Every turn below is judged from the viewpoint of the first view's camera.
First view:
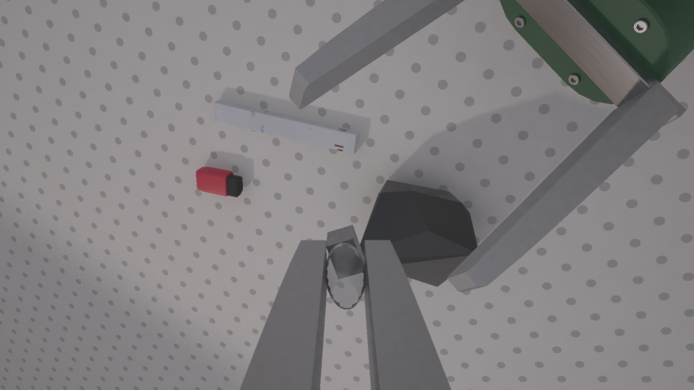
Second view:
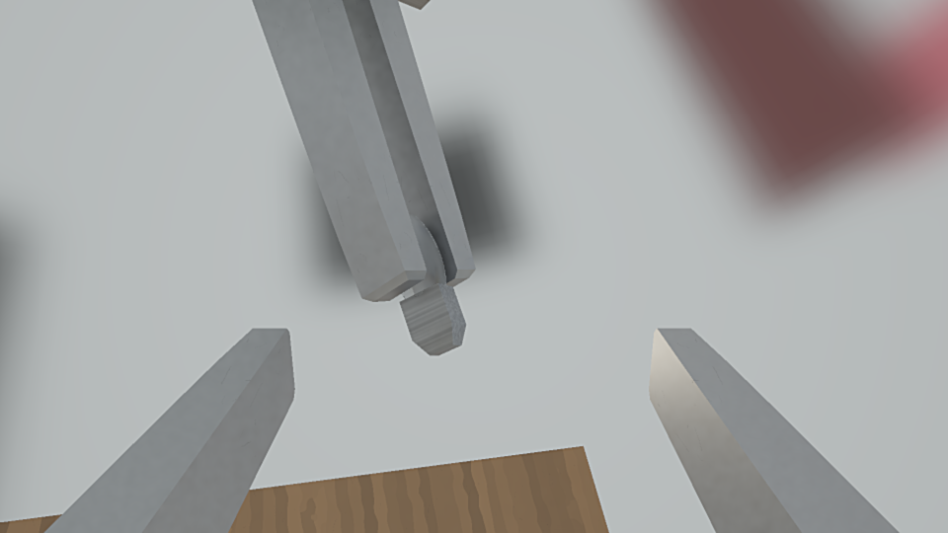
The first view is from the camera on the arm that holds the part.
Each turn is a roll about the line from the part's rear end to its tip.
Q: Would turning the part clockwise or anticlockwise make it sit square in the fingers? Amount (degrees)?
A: 18° clockwise
